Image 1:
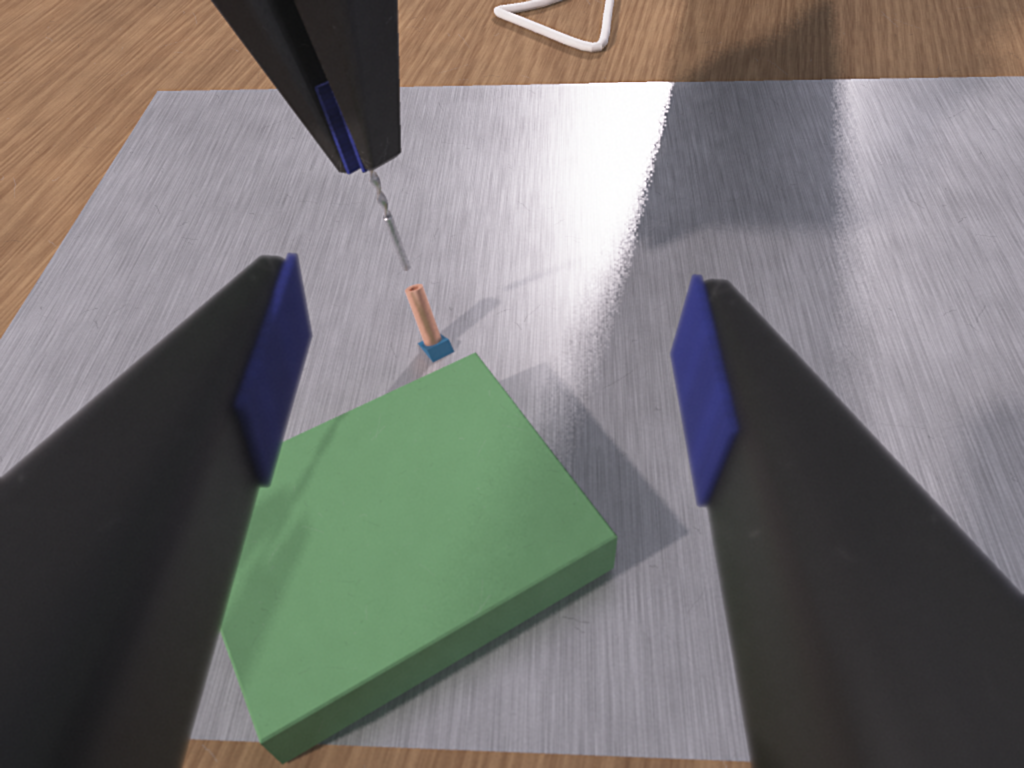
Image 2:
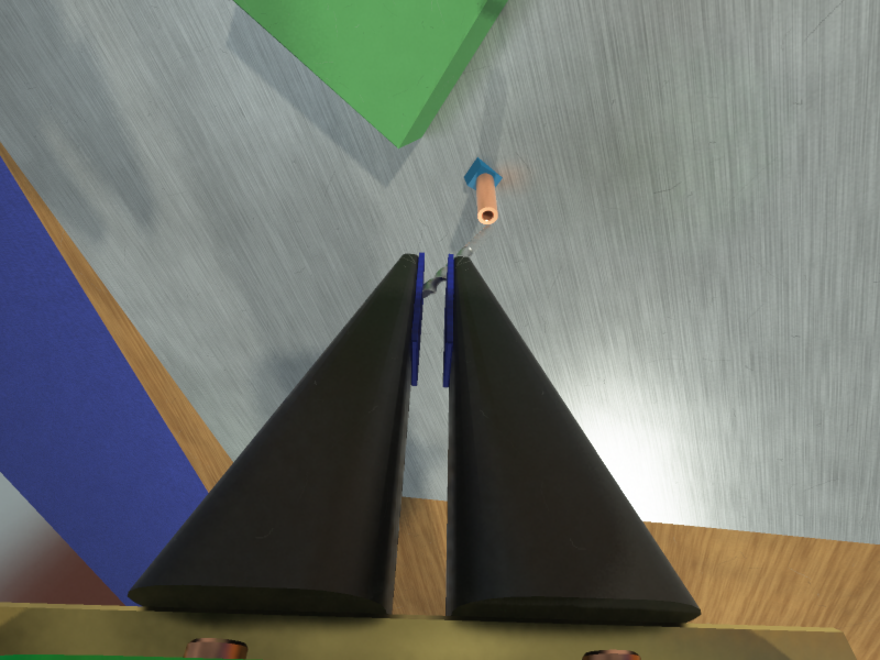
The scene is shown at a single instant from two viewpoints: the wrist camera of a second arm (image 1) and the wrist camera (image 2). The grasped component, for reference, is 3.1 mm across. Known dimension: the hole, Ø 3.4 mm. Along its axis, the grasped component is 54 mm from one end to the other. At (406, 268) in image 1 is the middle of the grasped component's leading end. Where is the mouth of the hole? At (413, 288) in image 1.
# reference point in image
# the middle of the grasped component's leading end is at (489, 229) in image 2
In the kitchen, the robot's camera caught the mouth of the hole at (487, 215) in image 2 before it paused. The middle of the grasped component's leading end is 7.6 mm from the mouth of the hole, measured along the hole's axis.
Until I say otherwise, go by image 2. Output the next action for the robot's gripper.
Tilt the grasped component's rear end 15° to the right and 23° further from the camera, pivoting on its leading end. Then slide it straight in.
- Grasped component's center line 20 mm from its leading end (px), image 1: (391, 225)
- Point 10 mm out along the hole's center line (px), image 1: (404, 261)
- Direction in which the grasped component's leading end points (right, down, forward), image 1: [0.13, 0.55, 0.82]
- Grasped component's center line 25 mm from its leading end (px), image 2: (465, 253)
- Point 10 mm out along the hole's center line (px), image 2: (489, 234)
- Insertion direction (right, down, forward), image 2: [0.02, -0.73, 0.69]
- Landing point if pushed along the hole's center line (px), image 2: (487, 215)
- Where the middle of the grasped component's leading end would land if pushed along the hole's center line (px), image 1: (413, 288)
